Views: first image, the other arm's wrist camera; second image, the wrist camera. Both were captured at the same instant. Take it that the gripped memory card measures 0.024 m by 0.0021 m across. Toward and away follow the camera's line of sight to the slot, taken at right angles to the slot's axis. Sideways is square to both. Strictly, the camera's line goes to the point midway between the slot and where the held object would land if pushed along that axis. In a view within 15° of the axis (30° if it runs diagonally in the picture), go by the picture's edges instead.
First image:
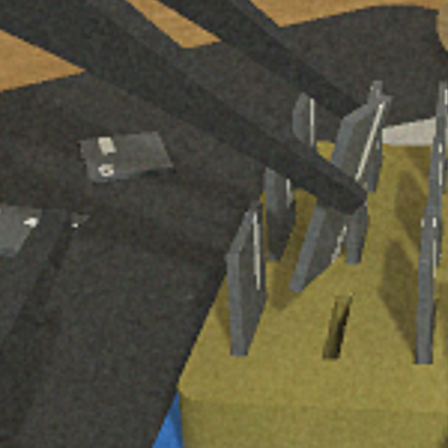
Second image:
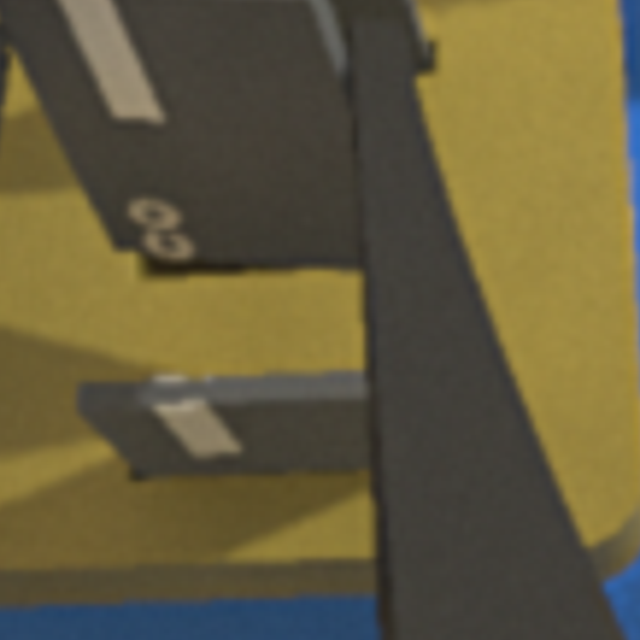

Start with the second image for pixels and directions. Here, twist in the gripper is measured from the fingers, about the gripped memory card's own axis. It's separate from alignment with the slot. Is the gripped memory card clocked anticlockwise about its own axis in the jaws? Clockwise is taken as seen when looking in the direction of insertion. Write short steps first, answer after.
Across its lower end, its midline runs from [118, 242] to [414, 267]
Square in the fingers, that would run from [111, 277] to [418, 231]
So it's rolled about 16° clockwise
Answer: no
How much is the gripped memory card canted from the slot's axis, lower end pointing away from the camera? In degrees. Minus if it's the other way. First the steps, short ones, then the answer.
If it were straight, the gripped memory card would be seen about 21° from end-on
It's seen about 38° from end-on
Its back end leans 38 - 21 = 17° further from the camera, so its lower end points nearer to the camera
Answer: -17
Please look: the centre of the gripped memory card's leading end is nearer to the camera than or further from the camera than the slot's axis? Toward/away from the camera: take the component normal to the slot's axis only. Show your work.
The second image: lower end at [262, 254], slot at [285, 253]
The first image: lower end at [316, 271], slot at [337, 324]
Let g be the gap along the axis, d the offset away from the second image's camera, and s the offset to the right in the second image
s ≈ -1.6 mm
In the second image it looks 0.7 mm out along the axis: 0.35 g + 0.94 d + 0.01 s = 0.7
In the first image it looks 9.7 mm out along the axis: 0.87 g + 0.17 d - 0.45 s = 9.7
Solving: g = 11.0 mm, d = -3.3 mm
Answer: nearer
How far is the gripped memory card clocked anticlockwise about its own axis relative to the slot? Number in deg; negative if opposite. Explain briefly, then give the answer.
Across its lower end, its midline runs from [118, 242] to [414, 267]
Matched to the slot, that would run from [111, 269] to [418, 239]
So it's rolled about 12° clockwise
Answer: -12
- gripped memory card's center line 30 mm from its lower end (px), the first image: [366, 117]
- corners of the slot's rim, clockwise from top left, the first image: [337, 293], [352, 294], [337, 359], [320, 359]
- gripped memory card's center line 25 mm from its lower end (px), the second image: [172, 45]
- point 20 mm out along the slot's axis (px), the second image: [239, 169]
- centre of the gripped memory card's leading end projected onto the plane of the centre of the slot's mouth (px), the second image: [286, 296]
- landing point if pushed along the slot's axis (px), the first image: [317, 324]
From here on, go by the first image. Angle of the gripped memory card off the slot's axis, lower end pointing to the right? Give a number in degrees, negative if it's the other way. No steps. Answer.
-18
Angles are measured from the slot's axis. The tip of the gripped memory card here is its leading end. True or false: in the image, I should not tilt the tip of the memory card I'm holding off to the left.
True
